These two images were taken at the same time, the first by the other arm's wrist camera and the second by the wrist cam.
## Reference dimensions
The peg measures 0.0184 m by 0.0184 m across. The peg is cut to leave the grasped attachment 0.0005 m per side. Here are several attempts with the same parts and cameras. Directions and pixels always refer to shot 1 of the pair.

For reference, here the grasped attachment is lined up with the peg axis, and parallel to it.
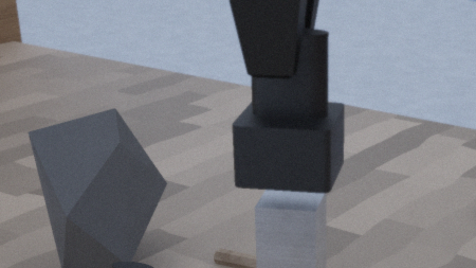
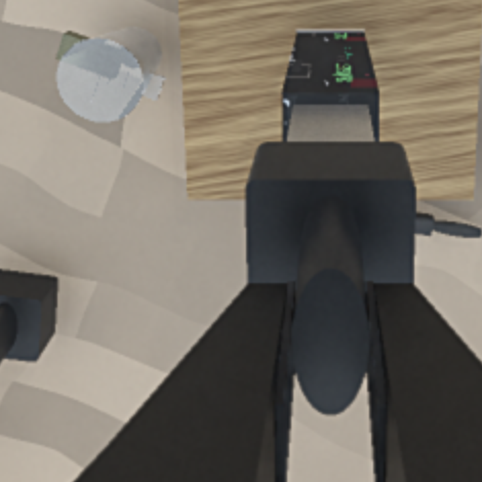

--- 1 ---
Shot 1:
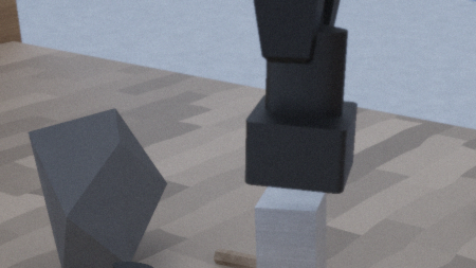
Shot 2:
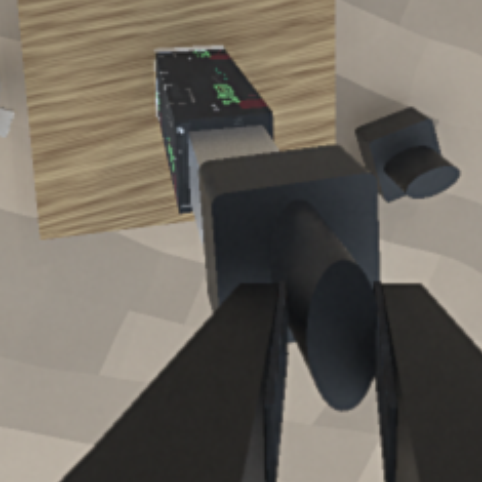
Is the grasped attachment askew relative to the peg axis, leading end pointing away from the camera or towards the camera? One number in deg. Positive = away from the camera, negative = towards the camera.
1

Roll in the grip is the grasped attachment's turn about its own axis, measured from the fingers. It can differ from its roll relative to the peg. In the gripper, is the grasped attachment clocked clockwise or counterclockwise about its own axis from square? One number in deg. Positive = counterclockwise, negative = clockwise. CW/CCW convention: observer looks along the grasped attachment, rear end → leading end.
3

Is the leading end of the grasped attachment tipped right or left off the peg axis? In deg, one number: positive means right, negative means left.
-3

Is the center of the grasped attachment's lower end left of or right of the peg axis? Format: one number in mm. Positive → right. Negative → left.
2.9

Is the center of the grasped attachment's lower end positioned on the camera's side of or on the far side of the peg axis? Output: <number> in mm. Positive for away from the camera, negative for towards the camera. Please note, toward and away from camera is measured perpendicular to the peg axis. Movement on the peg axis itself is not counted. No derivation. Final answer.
-3.8

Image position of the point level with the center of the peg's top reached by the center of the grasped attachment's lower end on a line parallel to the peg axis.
[301, 202]
